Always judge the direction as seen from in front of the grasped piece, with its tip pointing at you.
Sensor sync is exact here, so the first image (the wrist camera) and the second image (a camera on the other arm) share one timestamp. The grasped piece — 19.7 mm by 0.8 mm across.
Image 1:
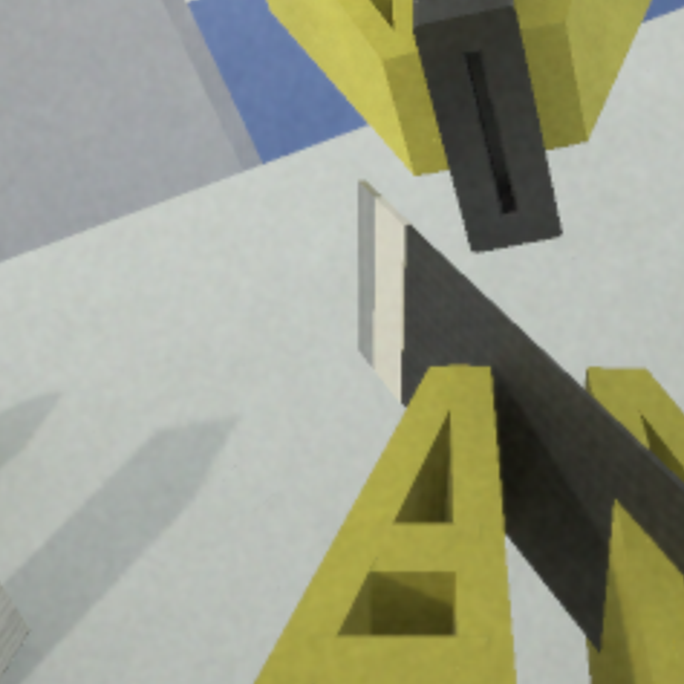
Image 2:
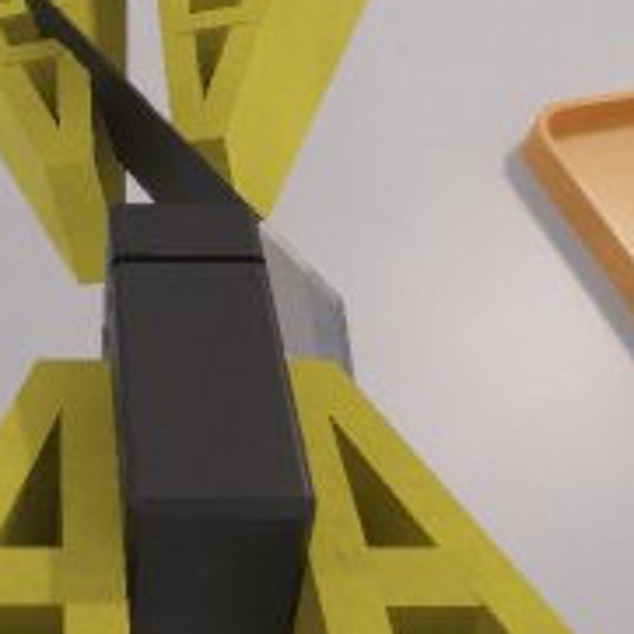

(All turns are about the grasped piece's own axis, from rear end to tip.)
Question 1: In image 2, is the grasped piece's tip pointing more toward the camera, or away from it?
Toward
